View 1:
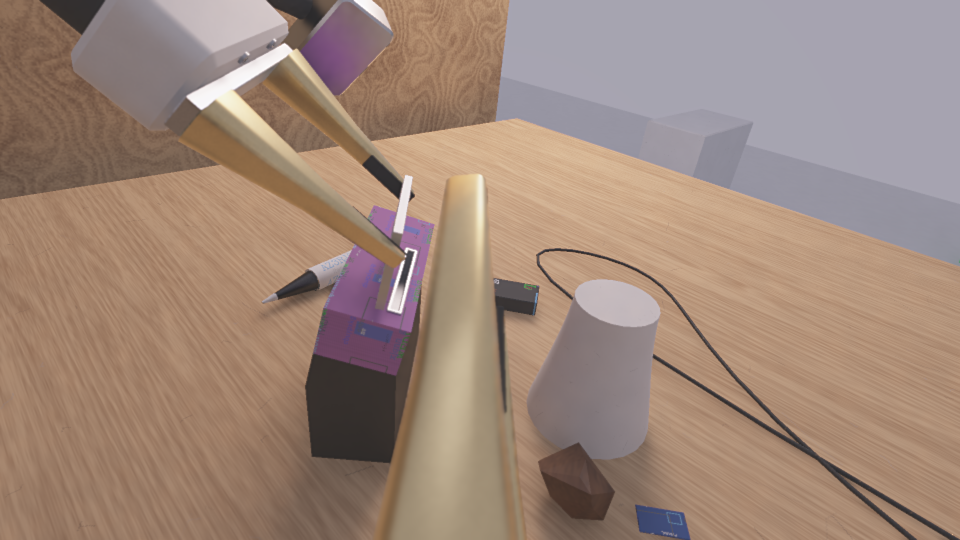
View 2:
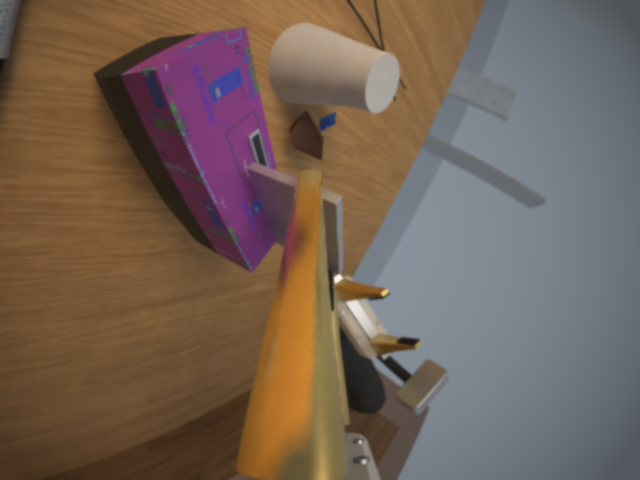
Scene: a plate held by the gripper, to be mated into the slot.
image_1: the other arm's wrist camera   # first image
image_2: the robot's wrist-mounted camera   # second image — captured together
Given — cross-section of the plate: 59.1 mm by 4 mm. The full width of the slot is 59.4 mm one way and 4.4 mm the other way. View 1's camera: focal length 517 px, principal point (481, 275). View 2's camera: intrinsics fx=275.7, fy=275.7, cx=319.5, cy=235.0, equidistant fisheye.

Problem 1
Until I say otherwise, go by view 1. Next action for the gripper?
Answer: Swing the plate's tail end 2 degrees right, pivoting on its leading end. Turn it 4 degrees clockwise, as seen from its tail end. Move the plate 8.8 mm right and 6.2 mm away from the camera. Then guide it straight in.
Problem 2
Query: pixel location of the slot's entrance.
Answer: (403, 277)
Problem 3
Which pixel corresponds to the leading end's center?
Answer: (386, 273)
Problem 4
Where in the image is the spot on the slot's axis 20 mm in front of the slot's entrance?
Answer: (414, 244)
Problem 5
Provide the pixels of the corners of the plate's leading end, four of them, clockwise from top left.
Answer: (389, 243), (396, 244), (383, 310), (374, 308)
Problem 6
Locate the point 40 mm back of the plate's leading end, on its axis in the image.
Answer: (403, 203)
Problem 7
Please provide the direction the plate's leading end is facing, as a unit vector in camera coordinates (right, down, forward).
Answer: [-0.29, 0.80, 0.52]
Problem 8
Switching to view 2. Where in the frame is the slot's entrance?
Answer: (269, 186)
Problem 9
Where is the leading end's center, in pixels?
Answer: (266, 208)
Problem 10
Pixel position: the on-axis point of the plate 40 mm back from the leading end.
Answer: (338, 243)
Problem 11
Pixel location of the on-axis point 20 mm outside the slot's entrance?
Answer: (303, 198)
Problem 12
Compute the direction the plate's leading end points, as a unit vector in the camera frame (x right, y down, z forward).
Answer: [-0.85, -0.41, 0.33]
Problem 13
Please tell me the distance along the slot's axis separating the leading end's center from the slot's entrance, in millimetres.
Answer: 3.0 mm
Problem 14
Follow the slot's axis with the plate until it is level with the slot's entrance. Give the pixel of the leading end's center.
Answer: (261, 206)
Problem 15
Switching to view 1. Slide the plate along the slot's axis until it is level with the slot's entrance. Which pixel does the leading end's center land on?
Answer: (385, 278)
